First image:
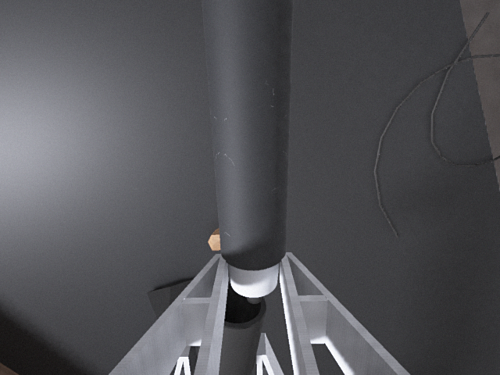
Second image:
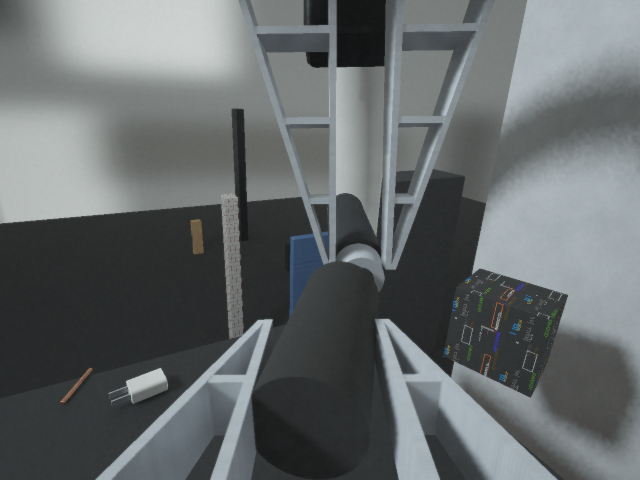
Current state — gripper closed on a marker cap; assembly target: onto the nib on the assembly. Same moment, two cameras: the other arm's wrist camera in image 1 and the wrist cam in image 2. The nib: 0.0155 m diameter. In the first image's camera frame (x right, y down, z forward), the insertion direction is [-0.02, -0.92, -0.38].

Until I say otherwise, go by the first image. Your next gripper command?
Tilt the marker cap's tail end 10° right, pivoting on its leading end. Shift the marker cap 6 mm right and 1 mm closer to the camera. Then guide it straight on.

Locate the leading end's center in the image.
(235, 301)

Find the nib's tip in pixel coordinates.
(254, 298)

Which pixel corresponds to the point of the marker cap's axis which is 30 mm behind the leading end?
(224, 365)

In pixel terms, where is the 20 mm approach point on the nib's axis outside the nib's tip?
(255, 343)

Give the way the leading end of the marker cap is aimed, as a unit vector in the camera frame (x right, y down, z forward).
[0.14, -0.91, -0.38]

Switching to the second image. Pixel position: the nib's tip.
(363, 289)

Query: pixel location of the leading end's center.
(341, 294)

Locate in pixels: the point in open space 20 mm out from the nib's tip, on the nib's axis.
(372, 328)

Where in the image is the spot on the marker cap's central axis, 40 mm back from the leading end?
(313, 399)

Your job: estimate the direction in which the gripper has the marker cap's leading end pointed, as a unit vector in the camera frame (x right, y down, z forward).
[0.18, -0.31, 0.93]

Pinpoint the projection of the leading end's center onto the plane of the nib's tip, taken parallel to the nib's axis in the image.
(341, 291)

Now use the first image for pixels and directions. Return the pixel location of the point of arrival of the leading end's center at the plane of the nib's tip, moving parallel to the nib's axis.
(235, 297)
